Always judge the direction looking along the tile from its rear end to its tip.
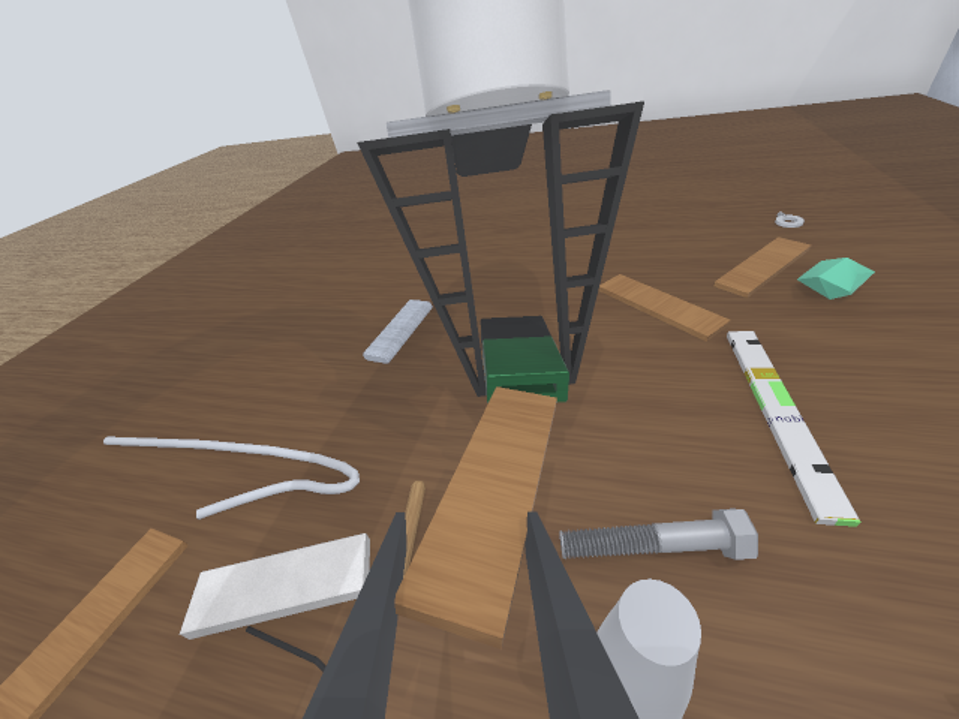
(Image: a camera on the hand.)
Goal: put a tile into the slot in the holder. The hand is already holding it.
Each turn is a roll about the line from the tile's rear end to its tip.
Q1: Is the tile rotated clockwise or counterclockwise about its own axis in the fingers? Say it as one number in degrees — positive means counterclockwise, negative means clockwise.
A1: 0
